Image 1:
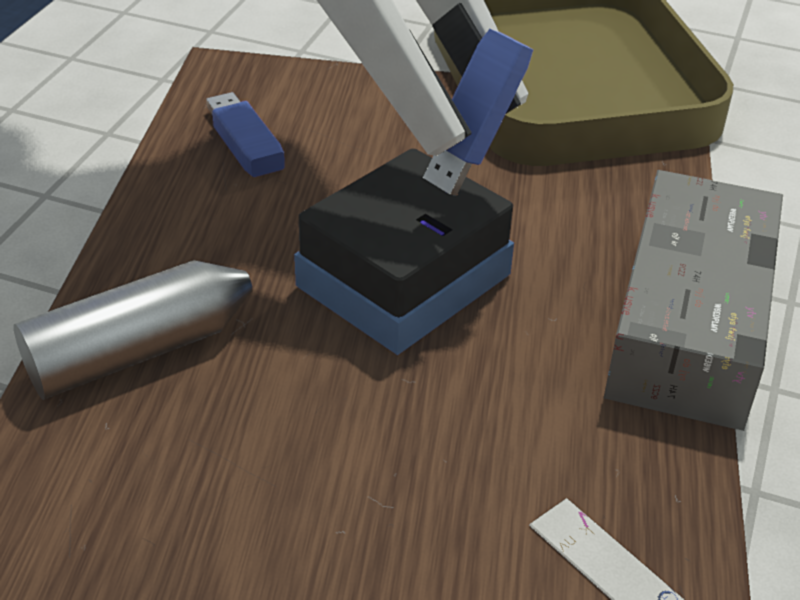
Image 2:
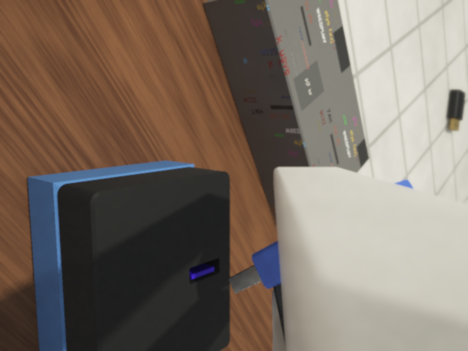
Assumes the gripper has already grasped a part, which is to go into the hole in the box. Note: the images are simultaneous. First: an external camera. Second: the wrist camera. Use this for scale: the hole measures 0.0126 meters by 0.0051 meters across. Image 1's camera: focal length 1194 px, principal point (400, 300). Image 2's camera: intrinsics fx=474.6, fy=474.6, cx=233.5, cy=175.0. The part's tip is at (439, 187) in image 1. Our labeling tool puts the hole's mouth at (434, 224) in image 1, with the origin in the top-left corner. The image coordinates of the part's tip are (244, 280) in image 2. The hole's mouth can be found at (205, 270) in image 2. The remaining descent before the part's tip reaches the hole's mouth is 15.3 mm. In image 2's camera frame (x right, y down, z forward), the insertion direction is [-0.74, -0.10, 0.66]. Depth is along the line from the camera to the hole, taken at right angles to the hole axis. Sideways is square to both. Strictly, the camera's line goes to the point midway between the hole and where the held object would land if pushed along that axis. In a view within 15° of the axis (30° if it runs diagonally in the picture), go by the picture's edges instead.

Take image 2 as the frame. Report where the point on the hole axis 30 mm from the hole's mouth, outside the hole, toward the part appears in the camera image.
(286, 298)
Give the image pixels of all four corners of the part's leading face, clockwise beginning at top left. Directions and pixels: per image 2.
(227, 278), (254, 267), (261, 281), (234, 294)
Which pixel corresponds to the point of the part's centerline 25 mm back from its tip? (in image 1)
(473, 117)
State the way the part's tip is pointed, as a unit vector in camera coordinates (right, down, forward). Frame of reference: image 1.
[-0.42, 0.87, 0.26]
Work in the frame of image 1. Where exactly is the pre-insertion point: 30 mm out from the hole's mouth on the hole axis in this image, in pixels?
(438, 149)
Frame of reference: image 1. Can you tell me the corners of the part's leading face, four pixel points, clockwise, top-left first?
(422, 178), (429, 179), (456, 196), (449, 194)
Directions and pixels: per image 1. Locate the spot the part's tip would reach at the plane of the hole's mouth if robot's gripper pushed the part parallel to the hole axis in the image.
(437, 224)
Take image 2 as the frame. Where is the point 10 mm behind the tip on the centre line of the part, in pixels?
(269, 267)
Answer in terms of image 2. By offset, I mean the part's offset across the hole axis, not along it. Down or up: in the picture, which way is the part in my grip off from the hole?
up
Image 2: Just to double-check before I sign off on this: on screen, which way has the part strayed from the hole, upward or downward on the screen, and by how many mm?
Upward, 1.1 mm
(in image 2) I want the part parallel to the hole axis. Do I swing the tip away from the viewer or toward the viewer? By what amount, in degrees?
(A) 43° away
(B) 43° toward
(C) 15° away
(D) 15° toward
D
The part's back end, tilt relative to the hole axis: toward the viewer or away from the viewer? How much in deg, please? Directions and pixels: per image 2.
15° toward
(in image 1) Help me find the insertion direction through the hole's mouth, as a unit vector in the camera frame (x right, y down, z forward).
[-0.03, 0.75, 0.66]
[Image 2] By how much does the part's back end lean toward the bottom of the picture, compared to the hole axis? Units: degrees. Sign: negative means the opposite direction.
-30
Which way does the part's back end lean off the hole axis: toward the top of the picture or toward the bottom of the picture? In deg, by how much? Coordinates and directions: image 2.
30° up
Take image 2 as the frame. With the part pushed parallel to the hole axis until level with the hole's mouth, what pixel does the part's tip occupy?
(206, 267)
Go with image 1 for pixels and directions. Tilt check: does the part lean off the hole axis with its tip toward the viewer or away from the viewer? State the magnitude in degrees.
26° toward
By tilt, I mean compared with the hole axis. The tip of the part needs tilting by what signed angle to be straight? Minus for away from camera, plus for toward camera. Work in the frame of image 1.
-26°
